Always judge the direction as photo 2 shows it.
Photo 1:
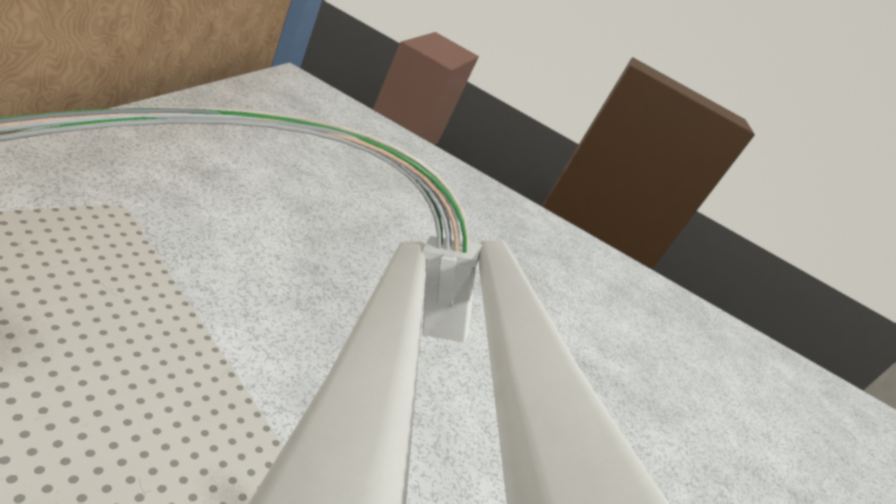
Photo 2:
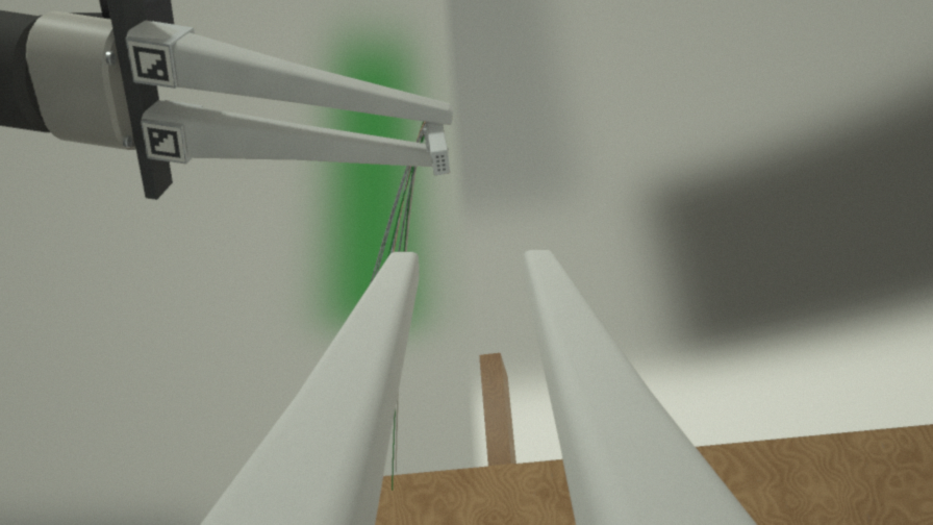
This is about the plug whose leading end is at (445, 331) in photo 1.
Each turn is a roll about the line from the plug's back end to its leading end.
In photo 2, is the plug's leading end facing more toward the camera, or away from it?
toward
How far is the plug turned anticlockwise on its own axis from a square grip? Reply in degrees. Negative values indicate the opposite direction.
+12
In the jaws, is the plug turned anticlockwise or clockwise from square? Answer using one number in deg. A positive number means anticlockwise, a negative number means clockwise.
+12
